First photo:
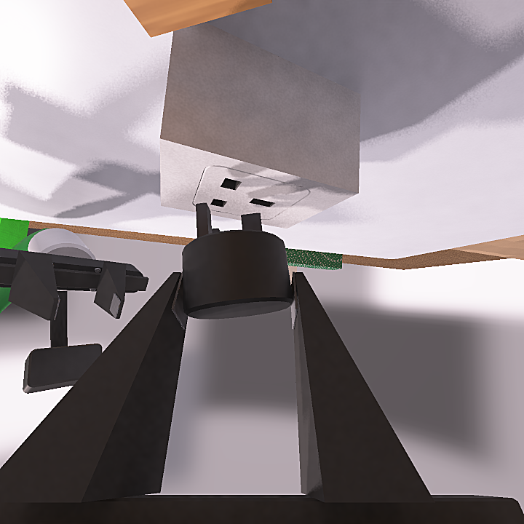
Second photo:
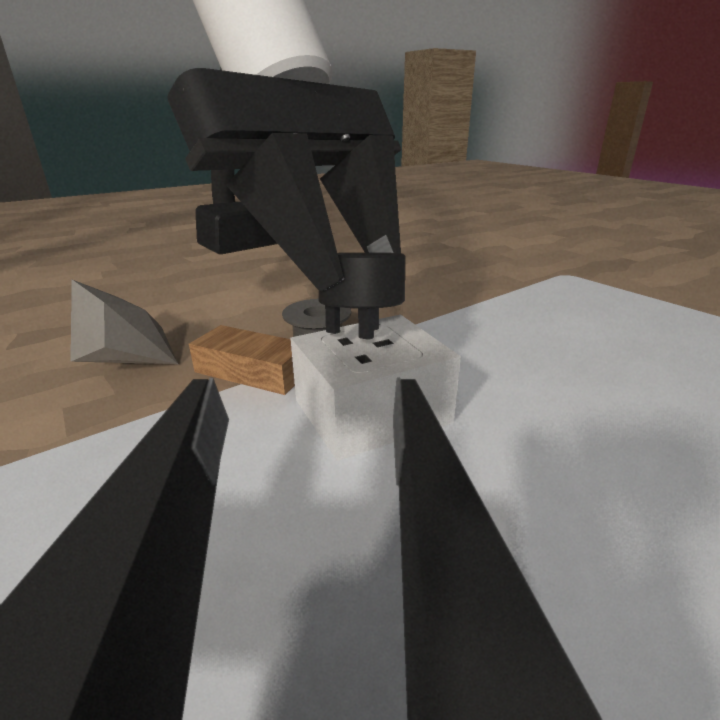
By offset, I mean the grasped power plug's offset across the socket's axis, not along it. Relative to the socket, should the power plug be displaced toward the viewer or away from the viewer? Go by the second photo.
Away from the viewer

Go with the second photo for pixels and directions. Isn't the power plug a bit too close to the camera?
Yes

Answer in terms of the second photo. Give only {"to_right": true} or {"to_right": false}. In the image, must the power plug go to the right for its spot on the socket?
{"to_right": true}

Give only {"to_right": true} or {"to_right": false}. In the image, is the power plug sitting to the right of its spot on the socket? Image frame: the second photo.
{"to_right": false}

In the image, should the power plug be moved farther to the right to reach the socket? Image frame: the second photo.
Yes

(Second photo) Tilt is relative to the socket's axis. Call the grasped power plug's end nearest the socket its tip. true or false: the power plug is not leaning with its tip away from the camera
true

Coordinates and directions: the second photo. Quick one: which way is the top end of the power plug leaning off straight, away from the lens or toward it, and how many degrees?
Away from the lens, 14°
